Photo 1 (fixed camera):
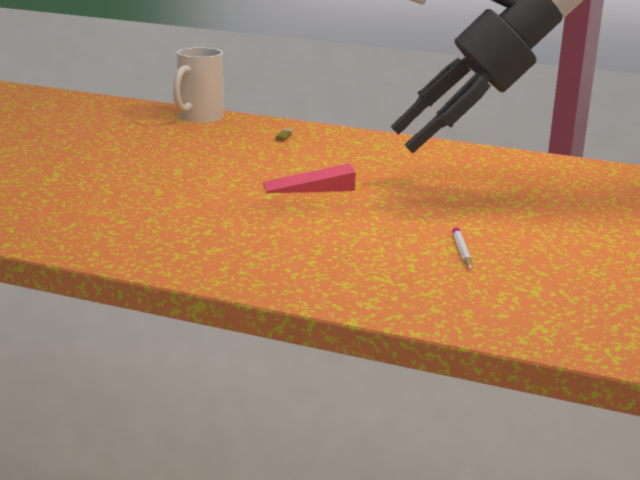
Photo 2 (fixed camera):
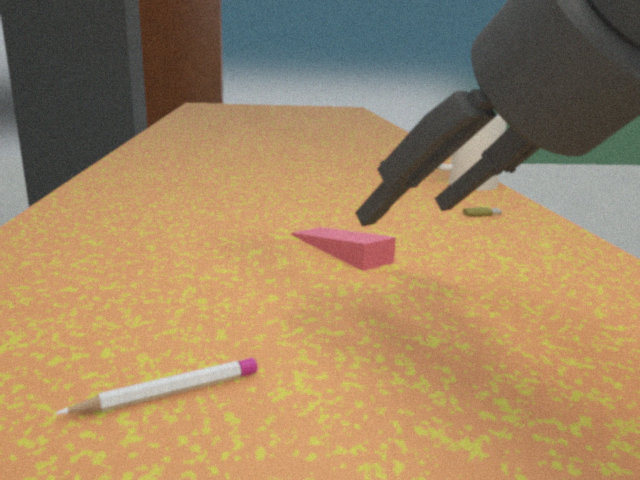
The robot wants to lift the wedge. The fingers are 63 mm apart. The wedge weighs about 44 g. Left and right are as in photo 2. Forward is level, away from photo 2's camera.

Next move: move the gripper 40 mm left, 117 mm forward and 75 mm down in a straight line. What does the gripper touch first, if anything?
The table
